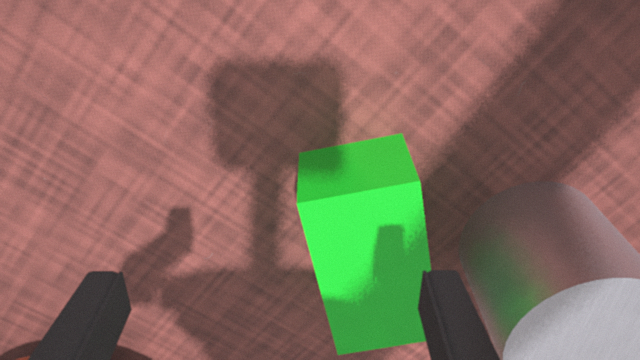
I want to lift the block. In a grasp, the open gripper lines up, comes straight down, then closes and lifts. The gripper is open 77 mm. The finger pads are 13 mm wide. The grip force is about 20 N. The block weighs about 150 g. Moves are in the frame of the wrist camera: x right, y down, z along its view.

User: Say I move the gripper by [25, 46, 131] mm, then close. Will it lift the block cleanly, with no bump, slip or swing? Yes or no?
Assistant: No

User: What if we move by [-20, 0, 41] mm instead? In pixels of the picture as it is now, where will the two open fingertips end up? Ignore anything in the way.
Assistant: [115, 264] and [340, 263]

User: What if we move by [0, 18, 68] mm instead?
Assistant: [193, 298] and [386, 297]
